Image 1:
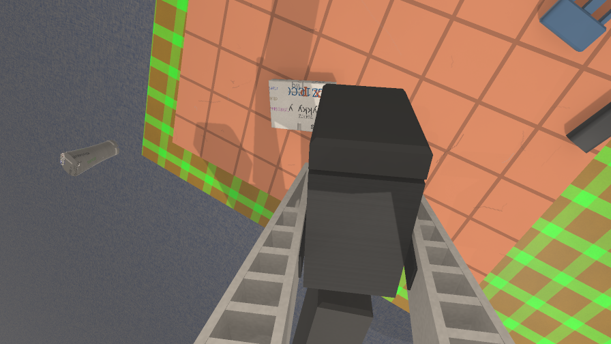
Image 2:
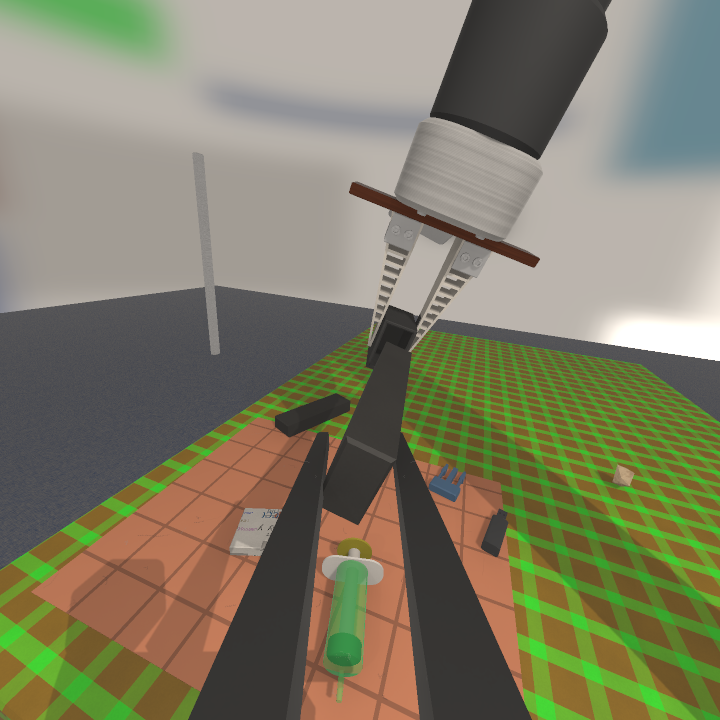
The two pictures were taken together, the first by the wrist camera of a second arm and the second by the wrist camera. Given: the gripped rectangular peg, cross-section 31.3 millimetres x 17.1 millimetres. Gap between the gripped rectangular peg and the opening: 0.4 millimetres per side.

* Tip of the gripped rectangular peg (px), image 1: [344, 270]
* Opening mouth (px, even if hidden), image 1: [348, 242]
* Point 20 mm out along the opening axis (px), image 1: [342, 287]
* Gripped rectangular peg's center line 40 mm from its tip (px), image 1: [320, 342]
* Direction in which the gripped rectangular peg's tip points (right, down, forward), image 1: [0.18, -0.85, -0.49]
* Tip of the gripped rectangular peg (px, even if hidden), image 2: [388, 367]
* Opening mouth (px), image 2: [390, 349]
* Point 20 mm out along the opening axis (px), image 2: [391, 362]
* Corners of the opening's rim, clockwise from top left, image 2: [387, 324], [412, 333], [394, 373], [370, 365]
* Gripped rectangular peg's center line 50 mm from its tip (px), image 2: [377, 403]
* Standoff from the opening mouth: 17.5 mm
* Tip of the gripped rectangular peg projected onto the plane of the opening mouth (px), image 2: [388, 356]
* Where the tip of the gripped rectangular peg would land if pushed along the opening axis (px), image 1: [350, 231]
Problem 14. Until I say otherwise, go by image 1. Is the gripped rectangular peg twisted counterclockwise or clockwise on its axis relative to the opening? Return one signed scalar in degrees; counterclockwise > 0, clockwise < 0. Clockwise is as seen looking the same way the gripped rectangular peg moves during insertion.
-2
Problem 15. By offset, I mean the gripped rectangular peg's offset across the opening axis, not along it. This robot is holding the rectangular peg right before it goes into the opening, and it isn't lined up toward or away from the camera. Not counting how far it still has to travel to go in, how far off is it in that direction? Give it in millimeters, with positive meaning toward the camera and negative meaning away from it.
-4.9 mm
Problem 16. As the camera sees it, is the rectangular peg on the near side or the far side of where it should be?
the far side
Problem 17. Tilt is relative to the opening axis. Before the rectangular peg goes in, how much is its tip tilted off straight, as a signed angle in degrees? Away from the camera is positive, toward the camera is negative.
+3°
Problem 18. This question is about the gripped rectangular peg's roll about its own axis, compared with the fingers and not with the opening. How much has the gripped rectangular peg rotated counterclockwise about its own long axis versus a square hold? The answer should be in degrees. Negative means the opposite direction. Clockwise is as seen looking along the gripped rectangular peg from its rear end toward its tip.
-23
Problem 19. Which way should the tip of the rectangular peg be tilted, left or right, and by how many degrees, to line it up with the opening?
Left, 8 degrees
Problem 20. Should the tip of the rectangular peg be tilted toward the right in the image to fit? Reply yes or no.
no
